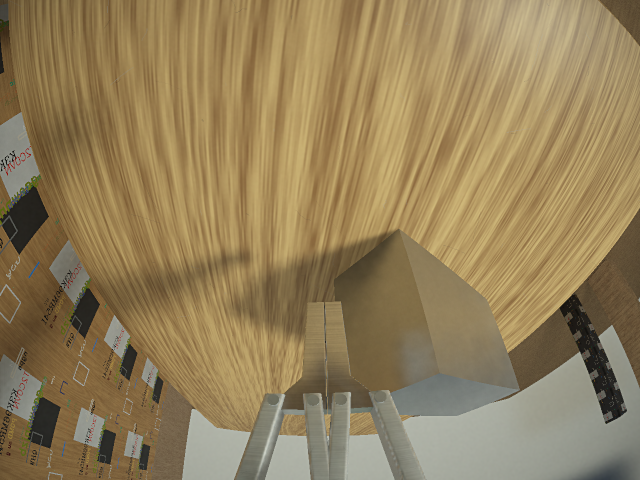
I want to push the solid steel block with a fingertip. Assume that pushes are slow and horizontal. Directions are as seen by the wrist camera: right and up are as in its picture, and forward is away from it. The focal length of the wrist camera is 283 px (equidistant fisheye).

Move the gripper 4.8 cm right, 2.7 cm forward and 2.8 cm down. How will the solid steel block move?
It slides along with almost no turn.

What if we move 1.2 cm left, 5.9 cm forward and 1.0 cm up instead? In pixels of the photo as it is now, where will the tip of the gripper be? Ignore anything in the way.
(305, 273)

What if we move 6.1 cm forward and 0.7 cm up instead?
(323, 277)
